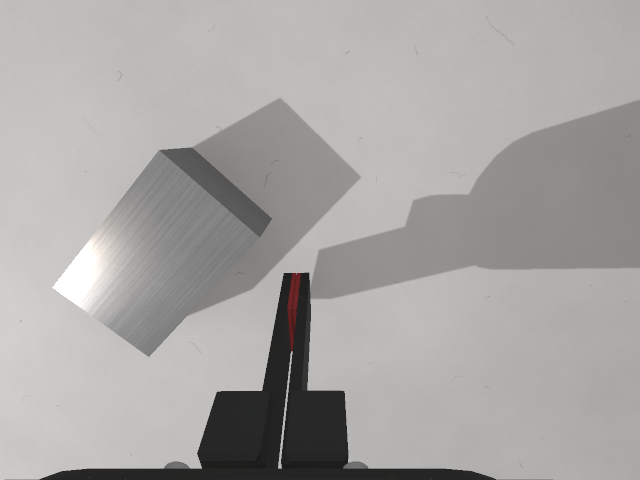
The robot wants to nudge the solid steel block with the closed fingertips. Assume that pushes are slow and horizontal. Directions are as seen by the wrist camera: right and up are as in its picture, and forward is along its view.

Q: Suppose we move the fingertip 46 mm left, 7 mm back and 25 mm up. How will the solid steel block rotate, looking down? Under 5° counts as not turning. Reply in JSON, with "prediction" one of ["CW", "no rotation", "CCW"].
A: {"prediction": "CCW"}

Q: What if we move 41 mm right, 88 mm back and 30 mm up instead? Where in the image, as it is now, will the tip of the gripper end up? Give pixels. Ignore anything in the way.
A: (528, 187)
